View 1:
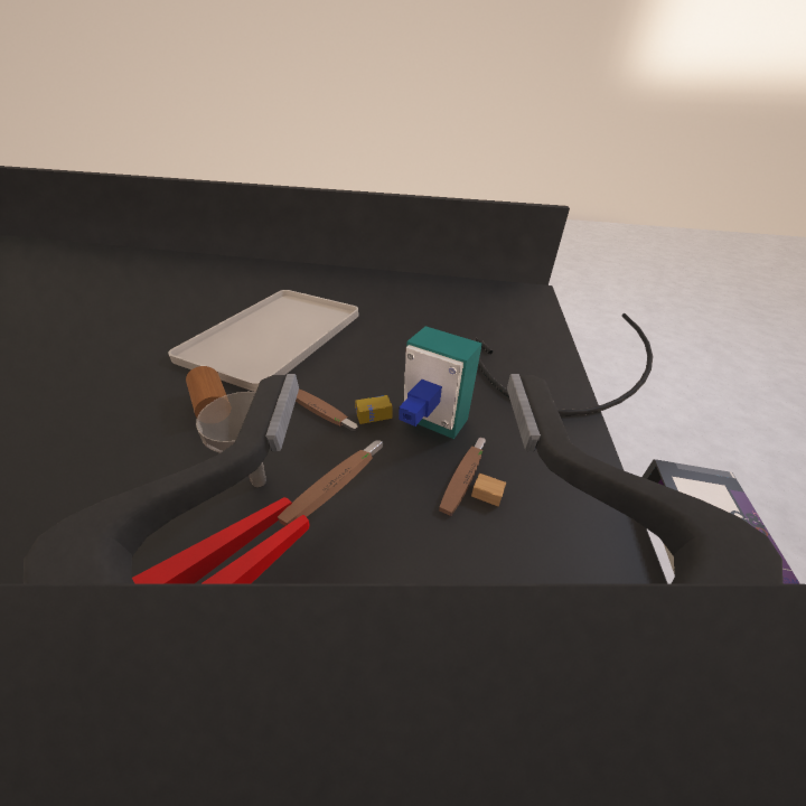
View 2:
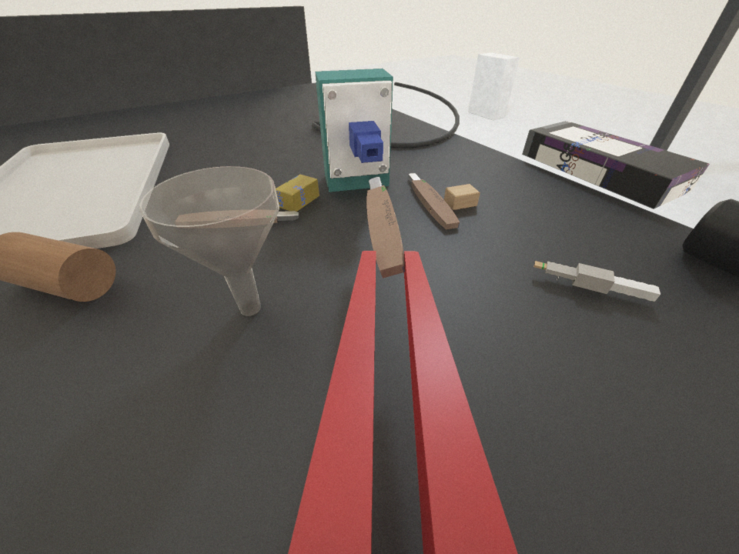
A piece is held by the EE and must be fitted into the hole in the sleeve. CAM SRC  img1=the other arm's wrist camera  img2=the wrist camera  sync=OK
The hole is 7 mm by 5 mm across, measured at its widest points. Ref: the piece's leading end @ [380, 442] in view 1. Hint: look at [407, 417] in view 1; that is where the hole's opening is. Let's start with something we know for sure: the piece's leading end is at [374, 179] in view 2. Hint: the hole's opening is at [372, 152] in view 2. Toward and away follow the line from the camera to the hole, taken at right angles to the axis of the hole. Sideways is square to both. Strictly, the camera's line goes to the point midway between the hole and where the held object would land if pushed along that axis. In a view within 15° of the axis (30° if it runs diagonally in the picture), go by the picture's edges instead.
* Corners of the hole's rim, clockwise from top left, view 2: [367, 149], [377, 148], [377, 156], [367, 157]
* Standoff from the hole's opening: 28.9 mm
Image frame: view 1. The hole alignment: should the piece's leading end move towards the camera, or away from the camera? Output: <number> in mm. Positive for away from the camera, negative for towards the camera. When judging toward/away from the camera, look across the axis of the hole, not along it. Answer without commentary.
-6.6
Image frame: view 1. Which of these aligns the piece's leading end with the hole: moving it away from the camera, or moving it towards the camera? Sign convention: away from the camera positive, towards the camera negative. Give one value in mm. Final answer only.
-6.6
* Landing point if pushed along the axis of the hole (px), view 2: [365, 161]
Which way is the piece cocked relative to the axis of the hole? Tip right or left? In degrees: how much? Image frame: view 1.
Right, 7°
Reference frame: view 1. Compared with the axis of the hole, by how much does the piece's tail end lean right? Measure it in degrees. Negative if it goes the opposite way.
-7
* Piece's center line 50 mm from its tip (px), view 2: [383, 224]
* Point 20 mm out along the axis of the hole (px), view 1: [393, 432]
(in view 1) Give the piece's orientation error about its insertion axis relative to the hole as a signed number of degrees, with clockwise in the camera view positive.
-17°
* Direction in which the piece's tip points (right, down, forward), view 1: [0.61, -0.47, 0.63]
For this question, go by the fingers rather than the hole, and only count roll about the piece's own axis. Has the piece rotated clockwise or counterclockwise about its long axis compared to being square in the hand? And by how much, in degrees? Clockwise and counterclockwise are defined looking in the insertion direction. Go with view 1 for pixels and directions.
Counterclockwise, 17°
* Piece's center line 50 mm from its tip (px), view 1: [329, 484]
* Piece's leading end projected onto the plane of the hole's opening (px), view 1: [401, 419]
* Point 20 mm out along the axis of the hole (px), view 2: [379, 165]
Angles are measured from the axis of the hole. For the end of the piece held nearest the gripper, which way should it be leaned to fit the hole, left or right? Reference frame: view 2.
right
